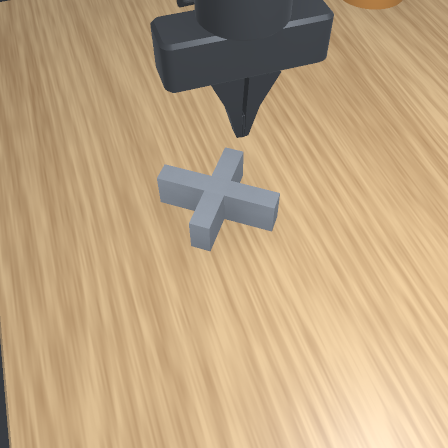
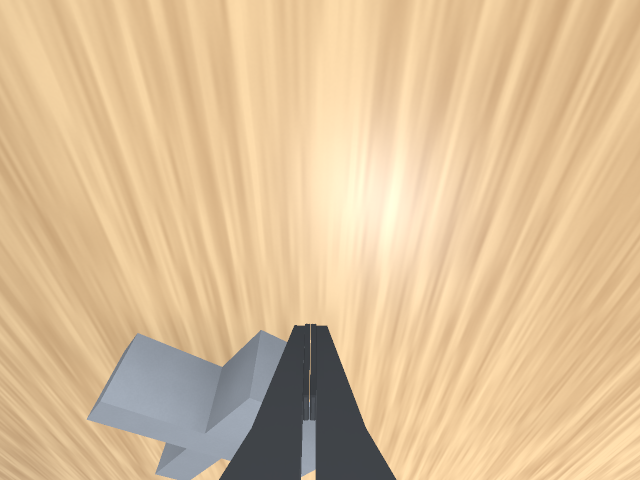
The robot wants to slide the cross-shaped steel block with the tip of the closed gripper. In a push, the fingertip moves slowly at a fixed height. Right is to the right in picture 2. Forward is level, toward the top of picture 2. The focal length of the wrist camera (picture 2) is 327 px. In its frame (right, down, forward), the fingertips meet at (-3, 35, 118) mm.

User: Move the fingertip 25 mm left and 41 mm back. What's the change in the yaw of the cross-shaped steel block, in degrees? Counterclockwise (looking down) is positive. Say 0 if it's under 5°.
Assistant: 0

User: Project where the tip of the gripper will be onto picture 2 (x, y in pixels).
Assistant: (253, 397)

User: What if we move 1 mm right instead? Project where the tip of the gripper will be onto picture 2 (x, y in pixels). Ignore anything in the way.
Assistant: (312, 335)

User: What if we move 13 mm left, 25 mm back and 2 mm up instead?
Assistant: (278, 379)
